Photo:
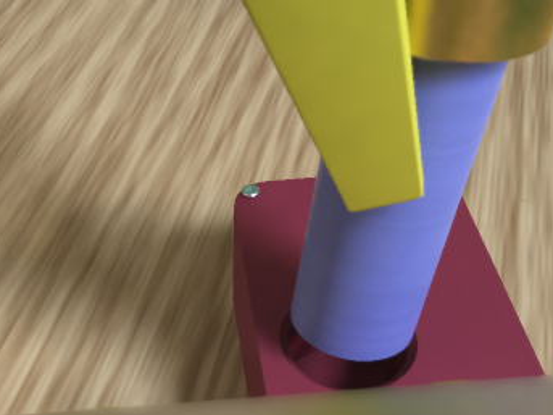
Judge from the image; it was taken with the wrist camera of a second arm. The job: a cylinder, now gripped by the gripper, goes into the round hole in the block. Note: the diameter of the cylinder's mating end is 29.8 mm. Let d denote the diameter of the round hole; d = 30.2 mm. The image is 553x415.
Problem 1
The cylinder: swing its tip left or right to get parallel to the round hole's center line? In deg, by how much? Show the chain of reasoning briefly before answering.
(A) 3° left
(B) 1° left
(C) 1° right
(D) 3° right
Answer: Tip at [351, 318]
50 mm back along its center line: [403, 126]
If it were straight, that would be at [385, 141]
The difference has a component of 15.0 px right
At about 5.24 px/mm, that's 15.0 / 5.24 = 2.9 mm
Its top leans asin(2.9 / 50) = 3° that way, so its tip points left
So: D
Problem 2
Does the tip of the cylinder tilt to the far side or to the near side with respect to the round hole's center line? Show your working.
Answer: If it were straight, the cylinder would be seen about 44° from end-on
It's seen about 51° from end-on
Its top leans 51 - 44 = 7° to the far side, so its tip points to the near side
So: near side
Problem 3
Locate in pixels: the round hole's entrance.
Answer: [347, 338]
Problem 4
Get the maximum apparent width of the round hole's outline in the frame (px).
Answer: 122
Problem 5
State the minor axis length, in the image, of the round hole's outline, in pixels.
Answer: 89
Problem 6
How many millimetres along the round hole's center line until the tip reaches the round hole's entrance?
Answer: 7.0 mm
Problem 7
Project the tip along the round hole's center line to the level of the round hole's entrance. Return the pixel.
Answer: [347, 337]
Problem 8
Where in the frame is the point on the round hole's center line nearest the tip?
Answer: [351, 319]
